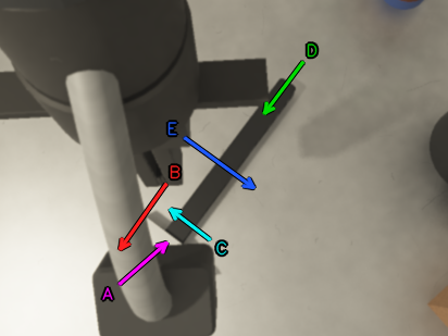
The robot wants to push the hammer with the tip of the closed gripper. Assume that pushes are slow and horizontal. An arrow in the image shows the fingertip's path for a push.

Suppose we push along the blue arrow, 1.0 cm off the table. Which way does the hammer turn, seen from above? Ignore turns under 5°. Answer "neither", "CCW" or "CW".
CW

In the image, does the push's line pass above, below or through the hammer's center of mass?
Above it

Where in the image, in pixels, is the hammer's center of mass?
[173, 233]

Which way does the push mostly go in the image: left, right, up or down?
right

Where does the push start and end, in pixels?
From [185, 138] to [253, 187]
